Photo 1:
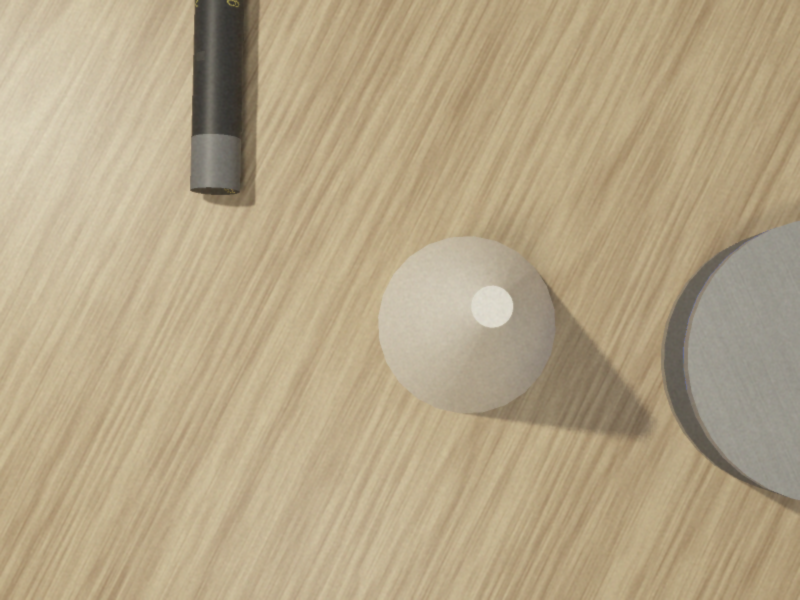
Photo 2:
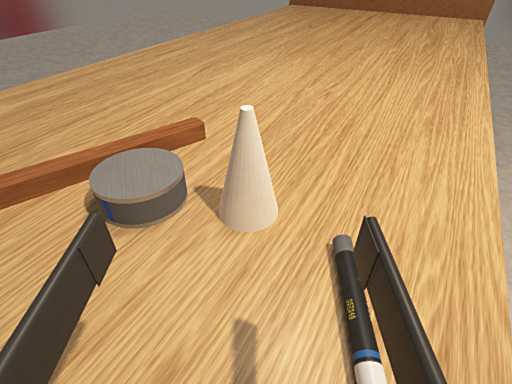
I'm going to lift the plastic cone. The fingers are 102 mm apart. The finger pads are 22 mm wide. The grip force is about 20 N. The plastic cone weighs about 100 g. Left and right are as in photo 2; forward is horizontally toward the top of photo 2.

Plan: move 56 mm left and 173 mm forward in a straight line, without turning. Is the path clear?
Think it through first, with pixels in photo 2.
Path of the gripper's tip: (233, 233) to (179, 85)
Height above the table: 109 mm to 109 mm
After 140 mm, a finger hits the plastic cone at (254, 118).
Answer: No.
